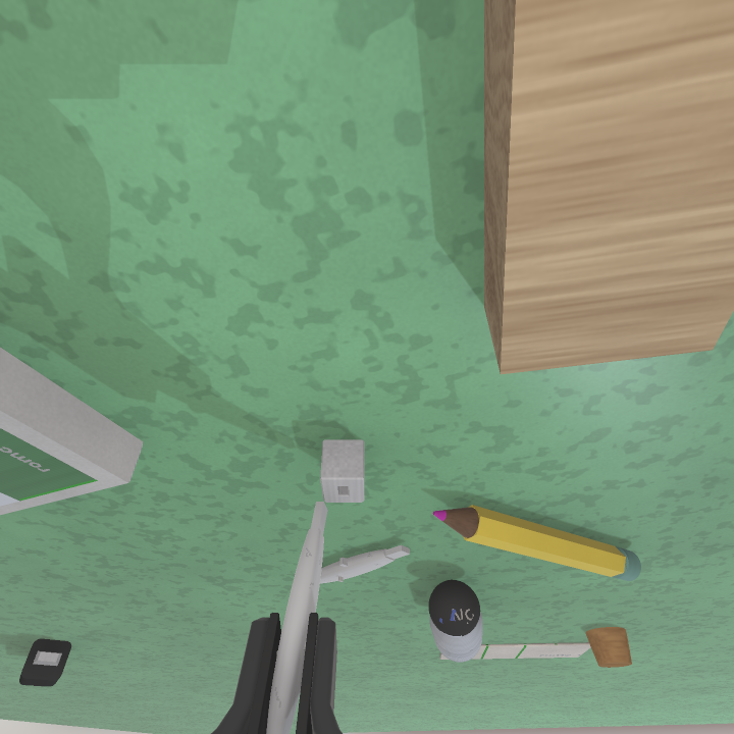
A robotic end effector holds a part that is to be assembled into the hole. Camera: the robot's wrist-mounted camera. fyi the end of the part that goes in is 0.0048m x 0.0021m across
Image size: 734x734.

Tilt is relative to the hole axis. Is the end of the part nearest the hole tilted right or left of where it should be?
right
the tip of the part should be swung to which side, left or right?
left
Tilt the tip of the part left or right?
Left
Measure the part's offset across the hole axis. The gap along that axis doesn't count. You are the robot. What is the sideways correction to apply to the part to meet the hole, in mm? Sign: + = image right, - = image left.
+5.1 mm
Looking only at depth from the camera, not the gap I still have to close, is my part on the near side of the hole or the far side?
It's on the far side.
